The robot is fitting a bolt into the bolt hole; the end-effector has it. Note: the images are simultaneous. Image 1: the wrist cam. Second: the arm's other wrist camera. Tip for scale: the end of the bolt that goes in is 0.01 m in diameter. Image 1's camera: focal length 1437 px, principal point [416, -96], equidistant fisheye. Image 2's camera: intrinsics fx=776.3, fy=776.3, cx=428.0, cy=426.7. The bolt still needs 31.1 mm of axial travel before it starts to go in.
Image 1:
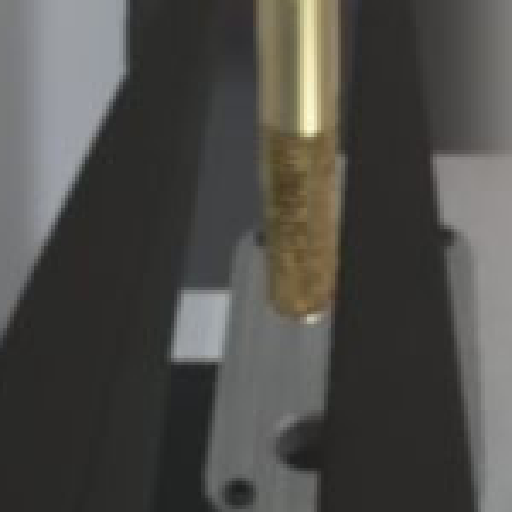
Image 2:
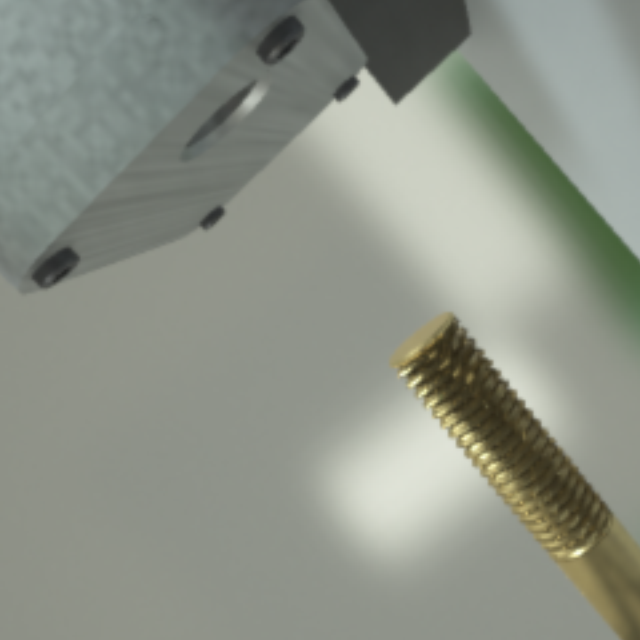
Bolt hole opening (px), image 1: [312, 440]
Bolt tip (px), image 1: [301, 297]
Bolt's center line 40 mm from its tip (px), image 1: [297, 61]
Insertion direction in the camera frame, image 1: [0.00, 0.88, 0.47]
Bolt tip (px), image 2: [419, 337]
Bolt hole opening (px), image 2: [226, 119]
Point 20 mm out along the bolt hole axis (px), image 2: [354, 264]
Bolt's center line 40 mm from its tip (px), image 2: [613, 573]
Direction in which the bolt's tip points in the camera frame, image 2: [-0.63, -0.73, -0.26]
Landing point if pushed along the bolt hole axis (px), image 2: [226, 118]
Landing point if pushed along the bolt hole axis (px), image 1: [311, 441]
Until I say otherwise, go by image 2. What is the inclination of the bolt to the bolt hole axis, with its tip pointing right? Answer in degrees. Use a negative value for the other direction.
1.9
